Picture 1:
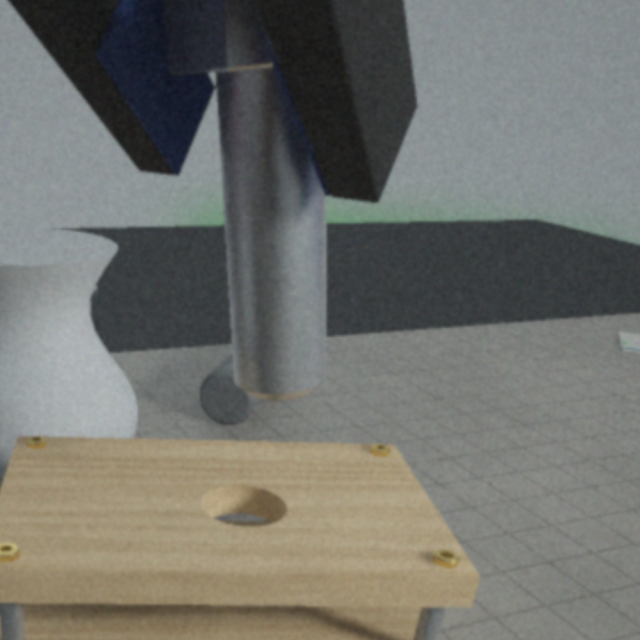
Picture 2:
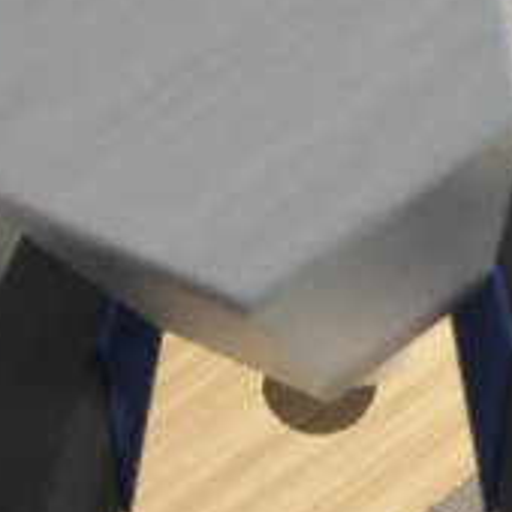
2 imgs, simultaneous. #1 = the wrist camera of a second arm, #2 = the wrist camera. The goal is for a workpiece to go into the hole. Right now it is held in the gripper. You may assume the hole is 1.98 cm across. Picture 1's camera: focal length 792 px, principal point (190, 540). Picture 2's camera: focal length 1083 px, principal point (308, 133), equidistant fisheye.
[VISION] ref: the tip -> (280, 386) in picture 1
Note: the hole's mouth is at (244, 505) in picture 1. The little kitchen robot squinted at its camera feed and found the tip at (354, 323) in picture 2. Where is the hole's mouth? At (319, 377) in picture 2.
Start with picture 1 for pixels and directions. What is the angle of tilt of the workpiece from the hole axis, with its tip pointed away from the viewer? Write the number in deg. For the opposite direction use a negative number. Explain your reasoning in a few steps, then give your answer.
If it were straight, the workpiece would be seen about 70° from end-on
It's seen about 69° from end-on
Its back end leans 70 - 69 = 1° toward the viewer, so its tip points away from the viewer
Answer: 1
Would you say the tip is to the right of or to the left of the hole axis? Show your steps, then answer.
Tip at (280, 386), hole at (244, 505)
Gap along the axis ≈ 29.2 mm
Pushed straight in, it lands at (266, 508)
Its miss has a component of 22.2 px to the right
Scale that way ≈ 4.38 px/mm
Offset = 22.2 / 4.38 = 5.1 mm
Answer: Right
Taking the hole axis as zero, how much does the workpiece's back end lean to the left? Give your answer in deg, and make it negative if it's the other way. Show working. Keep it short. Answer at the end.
Tip at (280, 386)
50 mm back along its center line: (271, 117)
If it were straight, that would be at (310, 116)
The difference has a component of 38.6 px to the left
At about 5.68 px/mm, that's 38.6 / 5.68 = 6.8 mm
Its back end leans asin(6.8 / 50) = 8° that way, so its tip points to the right
Answer: 8
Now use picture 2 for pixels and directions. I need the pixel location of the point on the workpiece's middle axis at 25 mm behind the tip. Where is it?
(340, 288)
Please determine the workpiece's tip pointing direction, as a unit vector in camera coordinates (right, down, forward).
[0.11, 0.34, 0.94]
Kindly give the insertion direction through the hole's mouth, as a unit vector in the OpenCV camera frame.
[0.00, 0.42, 0.91]
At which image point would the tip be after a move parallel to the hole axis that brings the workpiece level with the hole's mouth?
(347, 366)
